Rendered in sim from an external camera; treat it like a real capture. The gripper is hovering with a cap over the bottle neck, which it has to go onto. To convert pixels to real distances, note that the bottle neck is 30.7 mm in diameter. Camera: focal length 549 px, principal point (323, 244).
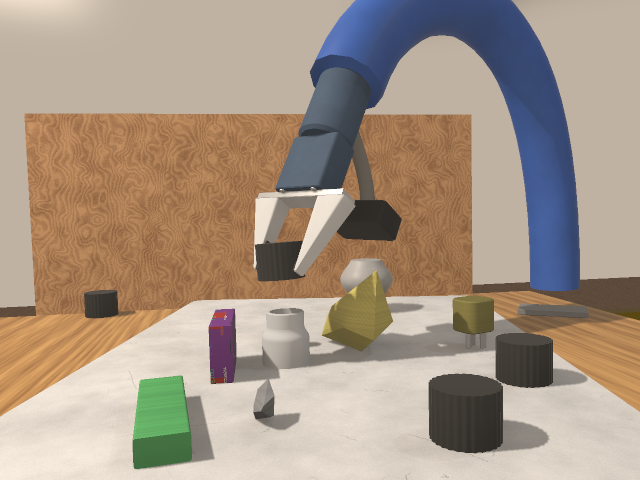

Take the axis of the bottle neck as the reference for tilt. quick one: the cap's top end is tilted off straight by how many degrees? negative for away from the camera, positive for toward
-2°
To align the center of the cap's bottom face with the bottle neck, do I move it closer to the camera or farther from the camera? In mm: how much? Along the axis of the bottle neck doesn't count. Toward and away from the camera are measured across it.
Unclear from this view: somewhere between 4.0 mm closer and 15.0 mm farther. I'd look again from closer, or from another side.
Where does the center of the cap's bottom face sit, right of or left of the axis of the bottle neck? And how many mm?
left, 1.9 mm
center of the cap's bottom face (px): (281, 278)
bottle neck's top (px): (284, 311)
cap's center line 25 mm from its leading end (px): (279, 247)
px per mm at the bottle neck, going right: 1.2
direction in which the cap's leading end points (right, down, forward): [0.08, 1.00, 0.02]
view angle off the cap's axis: 85°
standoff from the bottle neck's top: 27.0 mm
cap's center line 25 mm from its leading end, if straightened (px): (280, 247)
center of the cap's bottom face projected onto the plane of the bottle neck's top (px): (282, 311)
